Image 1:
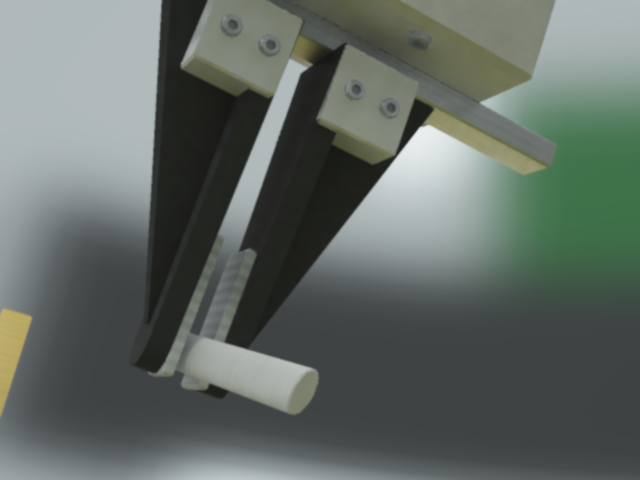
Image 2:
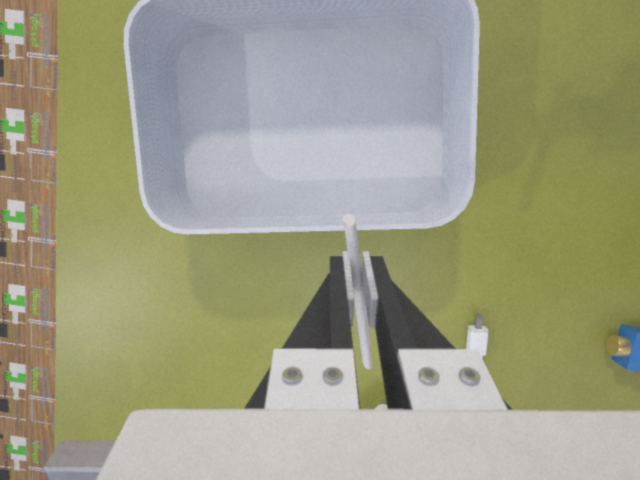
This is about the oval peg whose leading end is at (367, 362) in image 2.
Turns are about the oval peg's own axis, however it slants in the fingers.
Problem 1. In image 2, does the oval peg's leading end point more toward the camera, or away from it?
Away
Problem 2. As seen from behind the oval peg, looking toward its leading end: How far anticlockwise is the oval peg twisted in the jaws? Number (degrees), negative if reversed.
+9
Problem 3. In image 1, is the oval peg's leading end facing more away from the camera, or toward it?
Toward
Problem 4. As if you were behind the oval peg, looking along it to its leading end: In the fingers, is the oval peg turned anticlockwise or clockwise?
Anticlockwise
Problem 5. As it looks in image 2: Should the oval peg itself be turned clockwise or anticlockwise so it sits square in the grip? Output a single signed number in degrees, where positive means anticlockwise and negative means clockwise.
-9
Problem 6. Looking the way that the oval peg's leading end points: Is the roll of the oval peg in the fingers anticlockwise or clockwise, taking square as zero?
Anticlockwise
